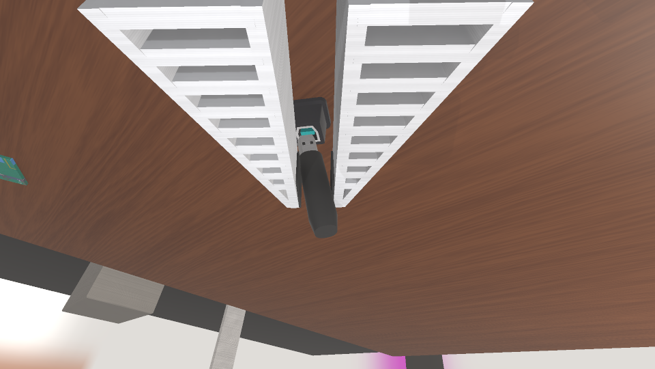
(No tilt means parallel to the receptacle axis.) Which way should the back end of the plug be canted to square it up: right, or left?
It should be canted left.
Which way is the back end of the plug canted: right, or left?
It's canted right.
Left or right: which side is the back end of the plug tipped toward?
Right
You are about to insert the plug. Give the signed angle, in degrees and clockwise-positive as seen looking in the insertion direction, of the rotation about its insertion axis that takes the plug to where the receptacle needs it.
-11°
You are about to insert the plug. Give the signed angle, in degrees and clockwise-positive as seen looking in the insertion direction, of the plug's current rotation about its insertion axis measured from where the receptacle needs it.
+11°
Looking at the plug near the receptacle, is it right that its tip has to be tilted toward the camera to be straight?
Yes
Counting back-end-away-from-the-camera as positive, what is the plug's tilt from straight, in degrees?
-4 degrees
